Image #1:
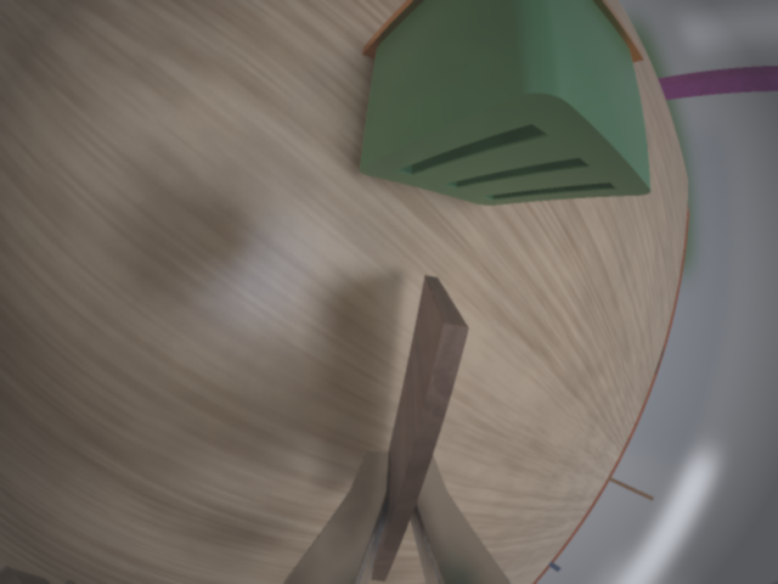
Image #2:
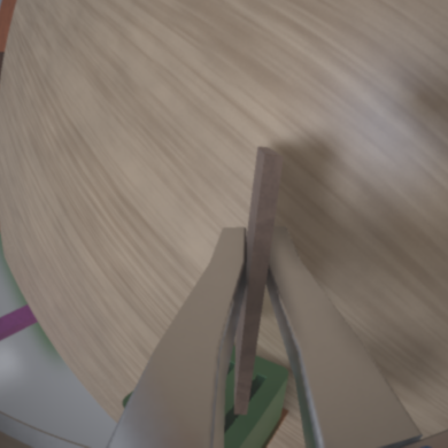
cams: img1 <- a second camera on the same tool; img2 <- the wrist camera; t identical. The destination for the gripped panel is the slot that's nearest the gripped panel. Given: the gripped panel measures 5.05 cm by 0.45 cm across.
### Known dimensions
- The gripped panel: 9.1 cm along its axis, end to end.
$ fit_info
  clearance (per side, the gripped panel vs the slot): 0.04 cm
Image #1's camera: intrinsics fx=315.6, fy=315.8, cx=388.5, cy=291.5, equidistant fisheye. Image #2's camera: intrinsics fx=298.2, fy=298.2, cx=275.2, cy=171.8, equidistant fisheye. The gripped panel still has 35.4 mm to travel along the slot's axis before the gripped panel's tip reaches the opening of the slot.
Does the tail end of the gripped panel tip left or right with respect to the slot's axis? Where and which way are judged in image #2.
Right
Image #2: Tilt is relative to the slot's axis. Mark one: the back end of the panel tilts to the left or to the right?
right
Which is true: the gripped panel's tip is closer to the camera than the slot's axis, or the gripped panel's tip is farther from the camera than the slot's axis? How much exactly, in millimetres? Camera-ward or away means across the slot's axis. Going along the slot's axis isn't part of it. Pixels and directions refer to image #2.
Closer, 0.6 mm
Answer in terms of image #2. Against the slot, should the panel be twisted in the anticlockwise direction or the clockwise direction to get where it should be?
clockwise
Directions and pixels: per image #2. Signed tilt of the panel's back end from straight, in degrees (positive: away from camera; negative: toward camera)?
+7.3°
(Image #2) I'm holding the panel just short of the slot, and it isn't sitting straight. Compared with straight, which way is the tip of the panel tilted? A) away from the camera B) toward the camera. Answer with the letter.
B
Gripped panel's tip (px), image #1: [440, 292]
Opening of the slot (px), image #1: [456, 154]
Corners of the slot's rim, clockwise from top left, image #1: [397, 171], [531, 125], [546, 135], [411, 174]
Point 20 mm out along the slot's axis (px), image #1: [451, 230]
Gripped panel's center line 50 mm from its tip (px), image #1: [403, 451]
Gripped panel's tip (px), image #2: [240, 369]
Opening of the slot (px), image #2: [237, 407]
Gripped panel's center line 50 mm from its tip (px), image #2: [252, 266]
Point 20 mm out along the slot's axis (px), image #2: [237, 387]
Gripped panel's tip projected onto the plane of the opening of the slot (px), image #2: [240, 408]
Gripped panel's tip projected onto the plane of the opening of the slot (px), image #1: [452, 153]
